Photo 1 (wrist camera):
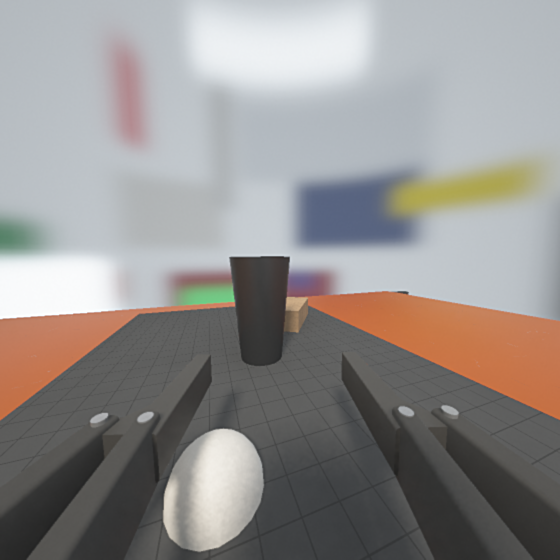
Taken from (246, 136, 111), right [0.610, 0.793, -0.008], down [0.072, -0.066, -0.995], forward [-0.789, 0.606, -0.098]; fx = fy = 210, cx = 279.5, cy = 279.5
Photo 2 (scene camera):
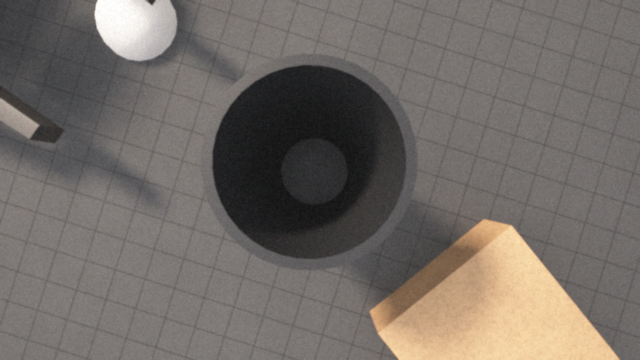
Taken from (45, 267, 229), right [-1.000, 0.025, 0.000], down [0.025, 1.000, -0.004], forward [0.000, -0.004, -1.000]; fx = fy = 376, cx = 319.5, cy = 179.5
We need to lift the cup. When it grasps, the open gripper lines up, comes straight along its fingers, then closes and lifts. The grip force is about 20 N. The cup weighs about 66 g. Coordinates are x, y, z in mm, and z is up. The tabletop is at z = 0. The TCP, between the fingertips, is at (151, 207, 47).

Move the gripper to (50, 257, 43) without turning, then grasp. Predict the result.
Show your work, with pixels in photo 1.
Open fingertips: (224, 321) and (293, 320)
Their height above the table: 43 mm
Way in: clear.
The fingers overlap it by 24 mm from their tips.
Width at the pads: 53 mm
Once gripped, the pads press on it about 10° from head-on.
Weight: about 66 g
Center of mass: (260, 308)
The pads can hold that.
Answer: It's held firmly, and lifts cleanly.
